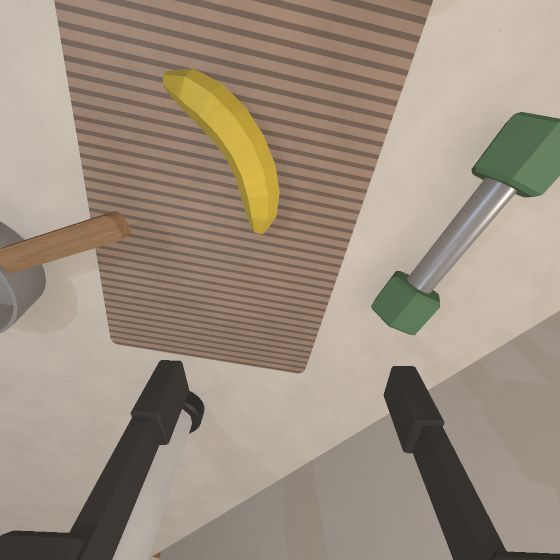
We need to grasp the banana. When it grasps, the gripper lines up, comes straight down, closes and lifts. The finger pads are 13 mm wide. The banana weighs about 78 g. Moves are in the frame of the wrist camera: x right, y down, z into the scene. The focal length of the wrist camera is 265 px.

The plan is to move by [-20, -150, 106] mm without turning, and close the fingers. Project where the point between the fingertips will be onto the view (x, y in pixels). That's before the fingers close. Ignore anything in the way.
[255, 124]

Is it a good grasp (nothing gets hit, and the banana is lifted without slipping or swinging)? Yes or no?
No
